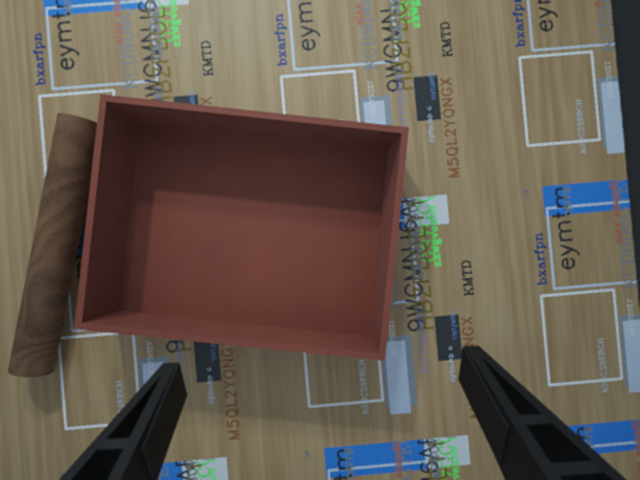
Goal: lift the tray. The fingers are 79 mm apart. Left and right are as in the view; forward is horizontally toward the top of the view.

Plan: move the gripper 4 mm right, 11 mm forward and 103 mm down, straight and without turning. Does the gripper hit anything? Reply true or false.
false

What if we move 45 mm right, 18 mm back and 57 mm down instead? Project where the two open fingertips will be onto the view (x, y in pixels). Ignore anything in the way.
(333, 376) and (515, 365)

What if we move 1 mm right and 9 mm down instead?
(198, 369) and (454, 354)
